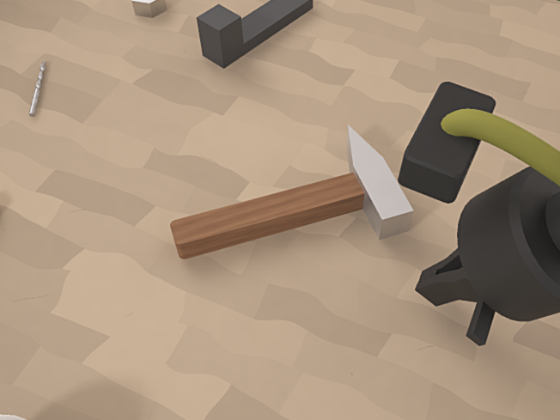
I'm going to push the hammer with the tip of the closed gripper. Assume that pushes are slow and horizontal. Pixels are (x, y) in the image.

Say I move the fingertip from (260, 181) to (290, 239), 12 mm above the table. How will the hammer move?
It slides, and turns counterclockwise by about 40° (seen from above).
